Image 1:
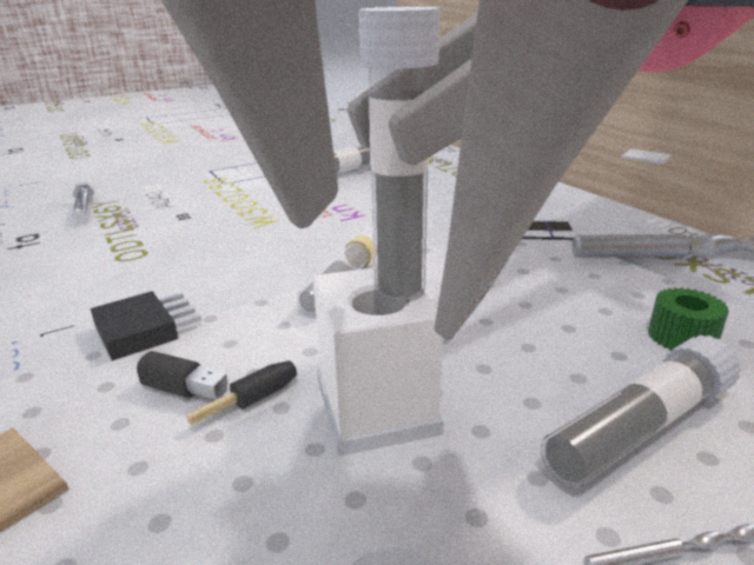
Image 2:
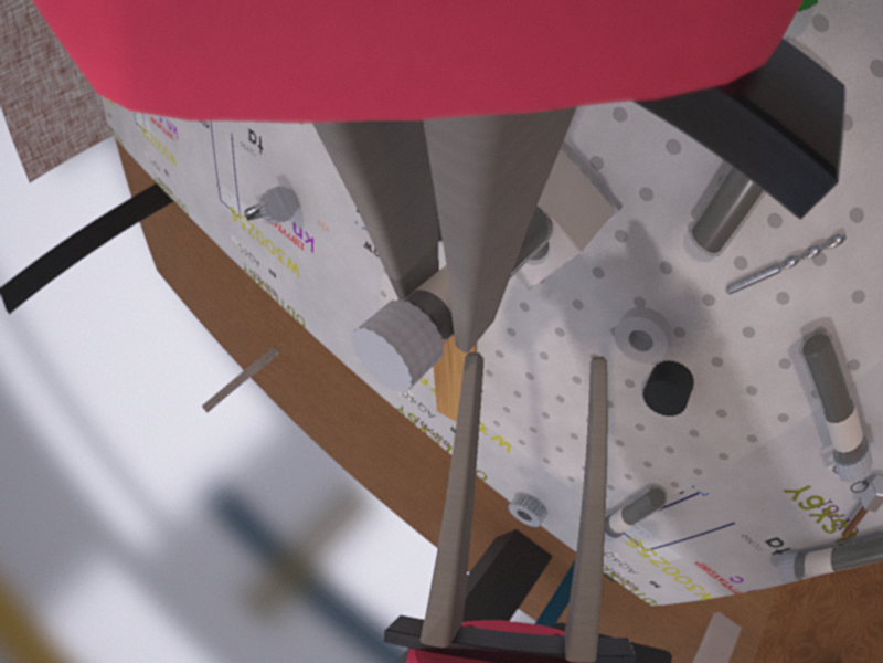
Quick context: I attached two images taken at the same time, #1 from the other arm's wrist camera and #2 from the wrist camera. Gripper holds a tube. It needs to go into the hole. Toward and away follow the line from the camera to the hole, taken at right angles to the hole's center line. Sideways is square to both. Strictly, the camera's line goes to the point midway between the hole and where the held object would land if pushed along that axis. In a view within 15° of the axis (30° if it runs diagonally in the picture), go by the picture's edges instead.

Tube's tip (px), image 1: (399, 290)
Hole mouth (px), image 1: (378, 299)
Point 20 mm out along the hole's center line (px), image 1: (377, 239)
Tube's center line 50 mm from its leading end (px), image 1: (399, 130)
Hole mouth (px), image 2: (527, 242)
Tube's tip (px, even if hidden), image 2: (533, 224)
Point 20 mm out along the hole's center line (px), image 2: (500, 267)
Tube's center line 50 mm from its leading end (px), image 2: (451, 296)
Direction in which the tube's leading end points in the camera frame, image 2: [0.60, -0.57, 0.56]
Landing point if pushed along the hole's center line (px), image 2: (533, 224)
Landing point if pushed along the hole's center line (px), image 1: (399, 290)
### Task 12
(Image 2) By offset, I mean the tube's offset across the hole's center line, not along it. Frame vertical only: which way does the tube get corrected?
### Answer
Toward the bottom
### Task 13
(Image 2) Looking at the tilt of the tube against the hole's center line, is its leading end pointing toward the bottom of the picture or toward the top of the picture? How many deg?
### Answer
0 degrees
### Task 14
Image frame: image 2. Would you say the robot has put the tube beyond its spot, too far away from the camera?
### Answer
No
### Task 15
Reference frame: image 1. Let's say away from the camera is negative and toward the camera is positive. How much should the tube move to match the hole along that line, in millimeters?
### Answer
+5.4 mm
